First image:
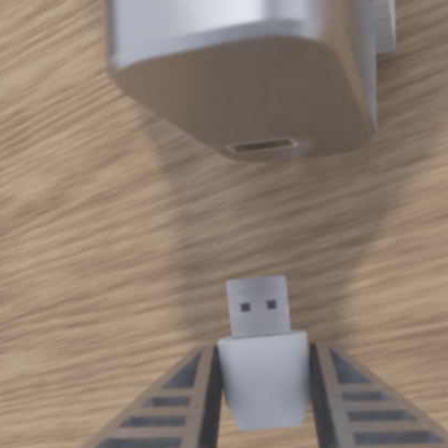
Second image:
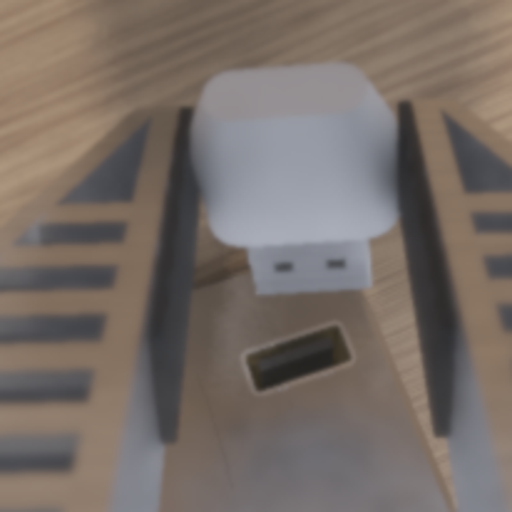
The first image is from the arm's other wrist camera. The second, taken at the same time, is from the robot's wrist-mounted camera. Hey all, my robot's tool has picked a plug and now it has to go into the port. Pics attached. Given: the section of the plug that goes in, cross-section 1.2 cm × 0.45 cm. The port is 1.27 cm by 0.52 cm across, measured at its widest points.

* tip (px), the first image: (255, 277)
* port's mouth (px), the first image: (261, 145)
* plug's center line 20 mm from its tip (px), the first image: (265, 372)
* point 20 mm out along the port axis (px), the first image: (264, 244)
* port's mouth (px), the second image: (298, 358)
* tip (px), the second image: (313, 273)
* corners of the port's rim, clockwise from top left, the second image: (243, 355), (338, 323), (353, 360), (256, 393)
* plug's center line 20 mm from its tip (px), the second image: (296, 167)
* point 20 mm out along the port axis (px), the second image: (295, 288)
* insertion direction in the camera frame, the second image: [0.03, 0.60, 0.80]
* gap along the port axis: 27 mm
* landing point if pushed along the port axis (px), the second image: (314, 369)
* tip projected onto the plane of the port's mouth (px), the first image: (251, 143)
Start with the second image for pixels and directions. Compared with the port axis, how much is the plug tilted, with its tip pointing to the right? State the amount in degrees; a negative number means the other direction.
4
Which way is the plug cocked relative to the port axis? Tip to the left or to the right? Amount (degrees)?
4 deg right
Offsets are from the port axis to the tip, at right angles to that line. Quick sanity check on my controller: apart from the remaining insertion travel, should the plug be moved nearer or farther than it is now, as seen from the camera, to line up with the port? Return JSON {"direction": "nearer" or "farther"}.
{"direction": "farther"}
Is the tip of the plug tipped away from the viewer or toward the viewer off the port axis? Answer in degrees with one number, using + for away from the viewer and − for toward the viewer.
-3
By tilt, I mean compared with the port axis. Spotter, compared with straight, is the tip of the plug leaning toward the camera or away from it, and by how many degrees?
Toward the camera, 3°
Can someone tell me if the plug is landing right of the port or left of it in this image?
It's landing right of it.
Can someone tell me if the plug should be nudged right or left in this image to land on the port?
It should be nudged left.
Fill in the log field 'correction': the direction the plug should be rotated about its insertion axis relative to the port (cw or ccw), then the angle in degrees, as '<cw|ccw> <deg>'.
ccw 18
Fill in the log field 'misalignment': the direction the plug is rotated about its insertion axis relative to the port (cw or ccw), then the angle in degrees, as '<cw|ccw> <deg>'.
cw 18
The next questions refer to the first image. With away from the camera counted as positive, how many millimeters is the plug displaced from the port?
-2 mm
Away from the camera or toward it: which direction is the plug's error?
Toward the camera.
